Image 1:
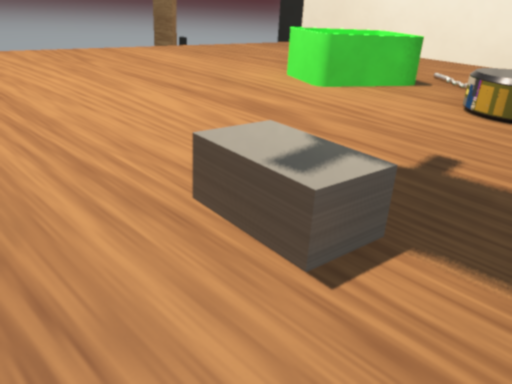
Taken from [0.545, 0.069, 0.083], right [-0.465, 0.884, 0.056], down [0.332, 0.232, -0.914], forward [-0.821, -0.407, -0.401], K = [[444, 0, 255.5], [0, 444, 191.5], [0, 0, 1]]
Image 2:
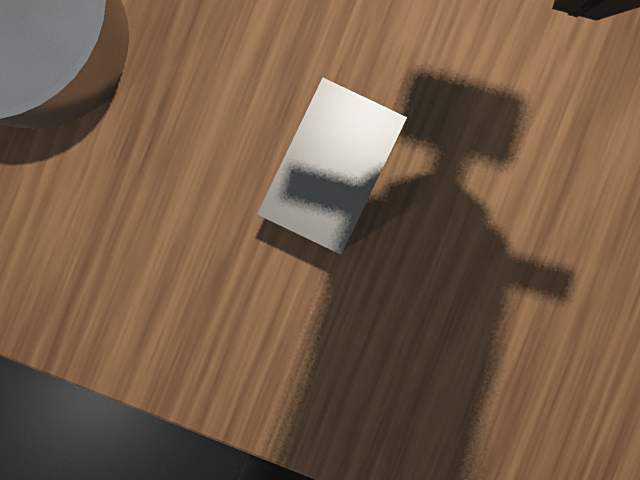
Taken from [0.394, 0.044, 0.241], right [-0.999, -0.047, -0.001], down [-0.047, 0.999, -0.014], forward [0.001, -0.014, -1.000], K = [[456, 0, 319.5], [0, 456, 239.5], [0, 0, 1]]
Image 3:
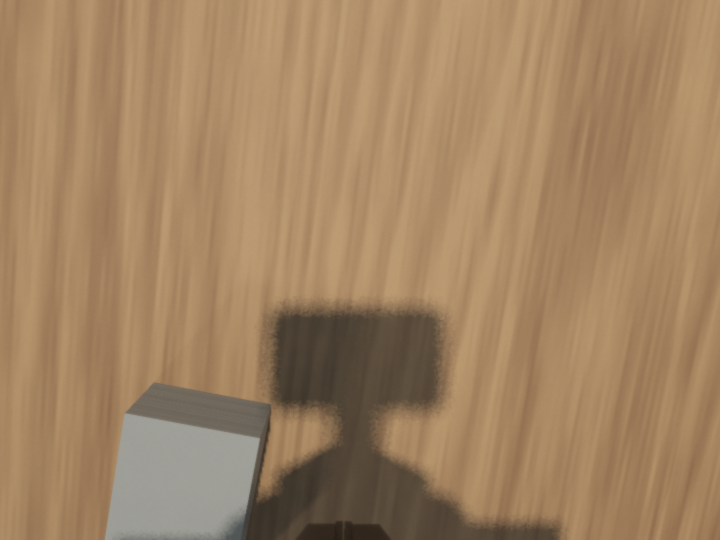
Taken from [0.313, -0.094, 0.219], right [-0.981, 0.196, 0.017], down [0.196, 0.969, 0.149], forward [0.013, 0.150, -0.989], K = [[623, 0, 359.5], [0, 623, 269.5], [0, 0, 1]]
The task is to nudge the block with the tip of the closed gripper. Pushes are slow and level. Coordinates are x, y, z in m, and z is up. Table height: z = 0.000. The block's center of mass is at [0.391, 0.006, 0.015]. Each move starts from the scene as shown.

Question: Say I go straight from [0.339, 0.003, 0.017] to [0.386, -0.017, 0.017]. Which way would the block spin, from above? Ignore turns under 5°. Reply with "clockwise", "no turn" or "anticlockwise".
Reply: anticlockwise

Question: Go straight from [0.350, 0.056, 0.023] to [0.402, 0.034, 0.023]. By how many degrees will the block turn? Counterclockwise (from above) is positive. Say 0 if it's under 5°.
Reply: -31

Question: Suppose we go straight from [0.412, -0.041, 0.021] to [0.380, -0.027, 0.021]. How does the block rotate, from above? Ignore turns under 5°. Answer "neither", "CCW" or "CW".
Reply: CW
